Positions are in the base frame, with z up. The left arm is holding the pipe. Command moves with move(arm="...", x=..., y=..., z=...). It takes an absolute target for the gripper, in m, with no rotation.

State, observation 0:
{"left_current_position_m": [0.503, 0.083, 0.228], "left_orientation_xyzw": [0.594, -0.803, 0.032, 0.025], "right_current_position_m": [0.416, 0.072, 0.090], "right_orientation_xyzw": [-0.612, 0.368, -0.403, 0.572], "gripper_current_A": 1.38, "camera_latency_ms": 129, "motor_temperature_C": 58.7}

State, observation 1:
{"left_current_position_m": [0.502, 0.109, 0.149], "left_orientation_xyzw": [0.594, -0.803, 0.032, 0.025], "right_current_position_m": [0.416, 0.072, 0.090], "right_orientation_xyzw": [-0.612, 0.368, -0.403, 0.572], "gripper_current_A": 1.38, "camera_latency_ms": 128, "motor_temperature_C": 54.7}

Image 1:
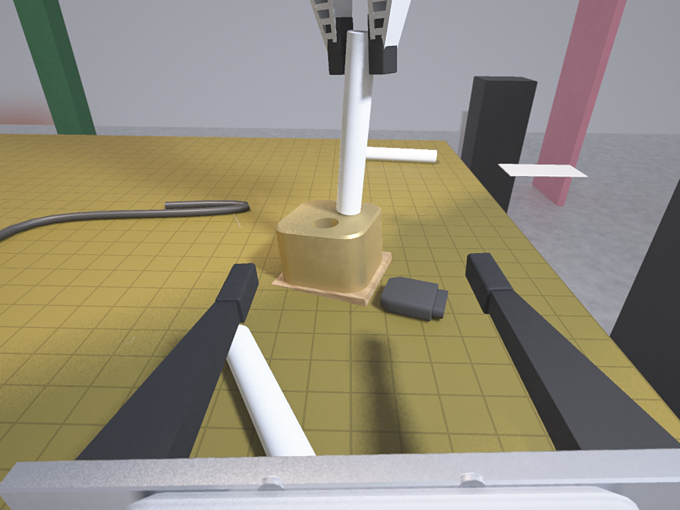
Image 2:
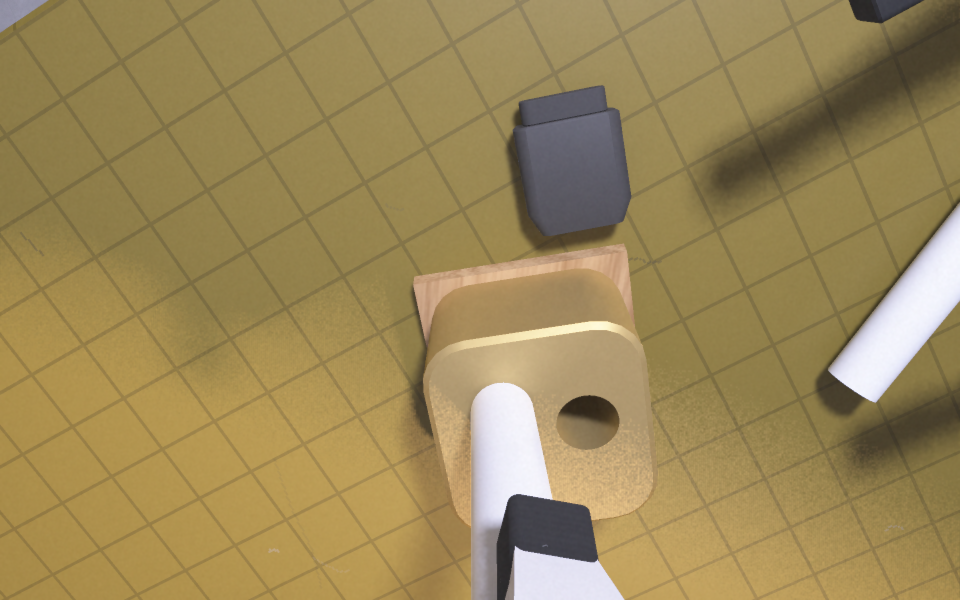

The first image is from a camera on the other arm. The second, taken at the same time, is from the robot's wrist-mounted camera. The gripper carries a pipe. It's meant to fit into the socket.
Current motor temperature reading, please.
54.7 C

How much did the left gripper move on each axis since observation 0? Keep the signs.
[-0.001, 0.026, -0.079]

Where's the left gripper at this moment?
[0.502, 0.109, 0.149]

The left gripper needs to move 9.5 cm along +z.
move(arm="left", x=0.502, y=0.109, z=0.244)
